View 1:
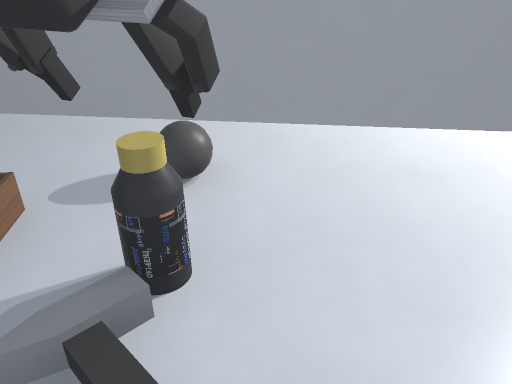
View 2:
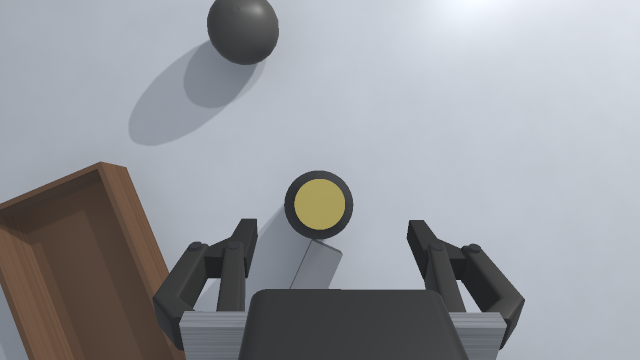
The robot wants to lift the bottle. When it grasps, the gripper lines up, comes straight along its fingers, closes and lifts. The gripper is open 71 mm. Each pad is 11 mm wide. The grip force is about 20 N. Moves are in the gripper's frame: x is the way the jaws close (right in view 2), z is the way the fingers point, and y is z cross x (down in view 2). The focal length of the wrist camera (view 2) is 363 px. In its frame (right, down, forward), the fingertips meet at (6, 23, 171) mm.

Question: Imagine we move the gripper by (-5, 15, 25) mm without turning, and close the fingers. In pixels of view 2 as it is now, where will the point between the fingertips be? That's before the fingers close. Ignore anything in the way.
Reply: (320, 226)

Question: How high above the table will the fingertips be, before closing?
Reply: 100 mm

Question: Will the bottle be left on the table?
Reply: Yes

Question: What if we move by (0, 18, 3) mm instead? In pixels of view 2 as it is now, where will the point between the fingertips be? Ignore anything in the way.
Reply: (331, 254)

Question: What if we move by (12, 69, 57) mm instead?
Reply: (342, 267)

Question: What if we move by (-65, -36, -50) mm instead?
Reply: (130, 215)

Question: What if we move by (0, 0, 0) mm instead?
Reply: (332, 228)

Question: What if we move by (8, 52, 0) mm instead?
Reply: (343, 311)

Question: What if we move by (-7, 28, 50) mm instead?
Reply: (316, 223)

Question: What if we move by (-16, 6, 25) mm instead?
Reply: (301, 212)

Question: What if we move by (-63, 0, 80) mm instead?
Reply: (232, 162)
